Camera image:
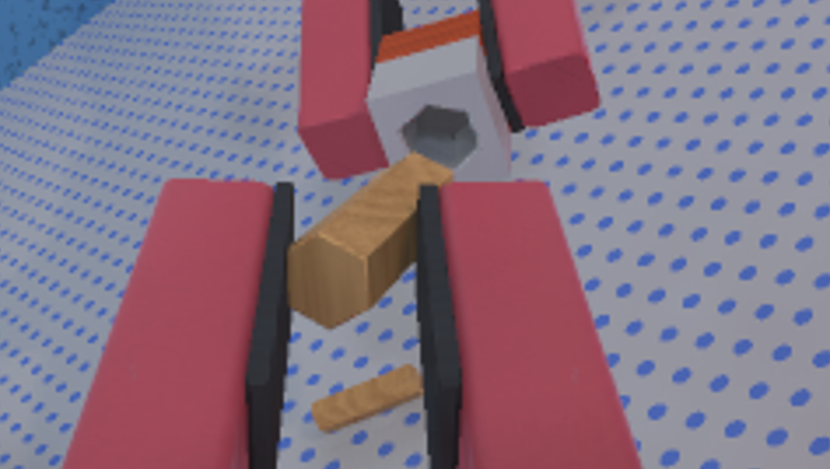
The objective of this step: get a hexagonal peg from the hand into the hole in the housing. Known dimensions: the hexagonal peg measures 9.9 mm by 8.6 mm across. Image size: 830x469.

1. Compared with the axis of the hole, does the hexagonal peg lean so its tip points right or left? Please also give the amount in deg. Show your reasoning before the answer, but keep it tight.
Tip at (418, 192)
20 mm back along its center line: (357, 250)
If it were straight, that would be at (404, 288)
The difference has a component of 51.8 px left
At about 10.47 px/mm, that's 51.8 / 10.47 = 4.9 mm
Its tail end leans asin(4.9 / 20) = 14° that way, so its tip points right
Answer: right, 14°
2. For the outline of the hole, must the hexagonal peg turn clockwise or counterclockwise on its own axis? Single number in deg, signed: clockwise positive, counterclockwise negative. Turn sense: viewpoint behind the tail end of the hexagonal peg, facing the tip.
-10
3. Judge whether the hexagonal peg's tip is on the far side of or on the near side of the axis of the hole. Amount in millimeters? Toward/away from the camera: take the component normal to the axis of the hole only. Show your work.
Tip at (418, 192), hole at (439, 140)
Gap along the axis ≈ 21.1 mm
Pushed straight in, it lands at (429, 114)
Its miss has a component of 24.4 px to the near side
Scale that way ≈ 6.9 px/mm
Offset = 24.4 / 6.9 = 3.5 mm
Answer: near side, 3.5 mm
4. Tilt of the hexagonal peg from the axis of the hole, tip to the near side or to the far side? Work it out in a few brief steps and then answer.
Tip at (418, 192)
20 mm back along its center line: (357, 250)
If it were straight, that would be at (404, 288)
The difference has a component of 27.4 px to the near side
At about 8.41 px/mm, that's 27.4 / 8.41 = 3.3 mm
Its tail end leans asin(3.3 / 20) = 9° that way, so its tip points to the far side
Answer: far side
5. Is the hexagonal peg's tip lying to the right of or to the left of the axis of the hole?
left
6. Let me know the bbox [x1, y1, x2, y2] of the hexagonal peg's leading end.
[380, 153, 457, 231]
